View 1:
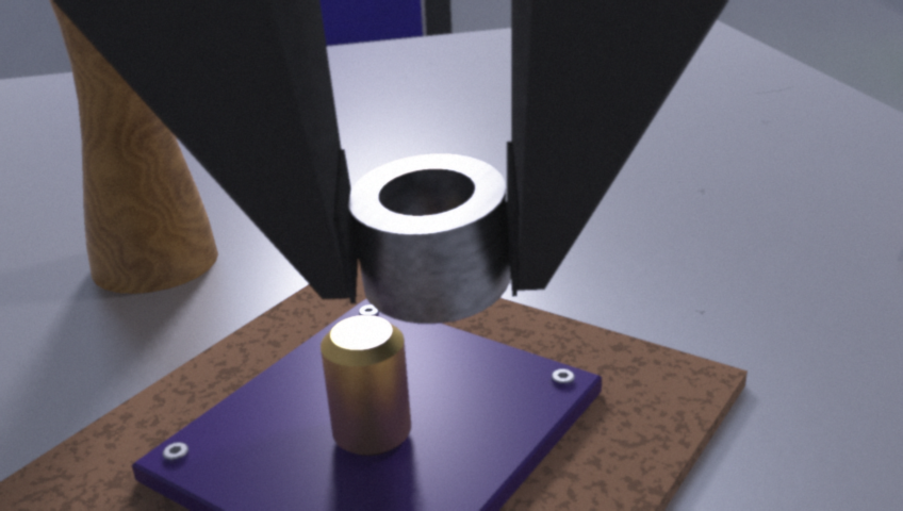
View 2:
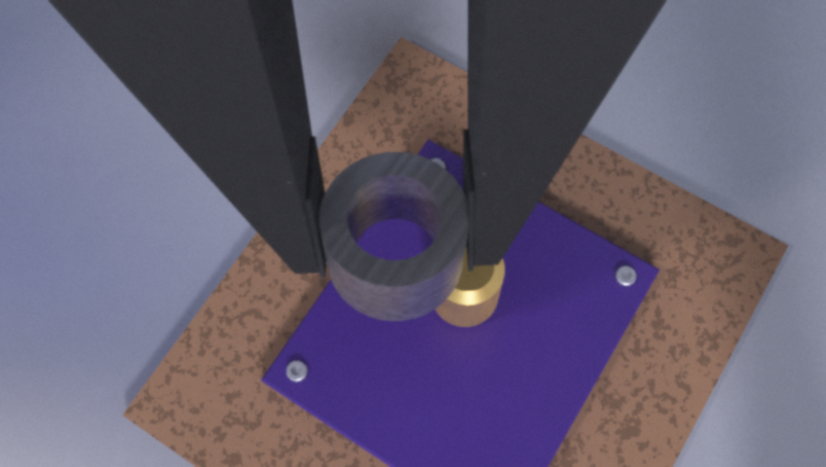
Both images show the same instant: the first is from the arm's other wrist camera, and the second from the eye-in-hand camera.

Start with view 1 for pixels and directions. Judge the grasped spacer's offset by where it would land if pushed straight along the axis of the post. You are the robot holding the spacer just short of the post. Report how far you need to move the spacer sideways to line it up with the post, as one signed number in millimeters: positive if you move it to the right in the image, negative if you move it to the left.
-13 mm
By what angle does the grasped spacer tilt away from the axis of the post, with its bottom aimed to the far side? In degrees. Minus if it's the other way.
5
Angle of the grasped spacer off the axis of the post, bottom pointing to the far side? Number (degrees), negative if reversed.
5
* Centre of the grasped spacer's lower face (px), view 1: (437, 280)
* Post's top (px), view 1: (361, 332)
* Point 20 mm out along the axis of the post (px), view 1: (349, 223)
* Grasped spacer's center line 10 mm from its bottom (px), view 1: (430, 227)
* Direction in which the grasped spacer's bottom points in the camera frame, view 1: [0.09, 0.83, 0.55]
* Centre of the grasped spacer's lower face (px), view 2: (395, 257)
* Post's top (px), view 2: (467, 265)
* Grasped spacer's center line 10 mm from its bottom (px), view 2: (394, 233)
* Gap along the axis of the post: 9 mm
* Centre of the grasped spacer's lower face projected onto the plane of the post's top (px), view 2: (397, 272)
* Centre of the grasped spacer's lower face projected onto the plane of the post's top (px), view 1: (440, 326)
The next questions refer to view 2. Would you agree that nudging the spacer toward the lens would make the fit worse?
Yes
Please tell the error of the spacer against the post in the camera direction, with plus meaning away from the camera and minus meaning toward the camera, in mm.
-1 mm
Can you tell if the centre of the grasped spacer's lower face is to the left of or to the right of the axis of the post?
Left
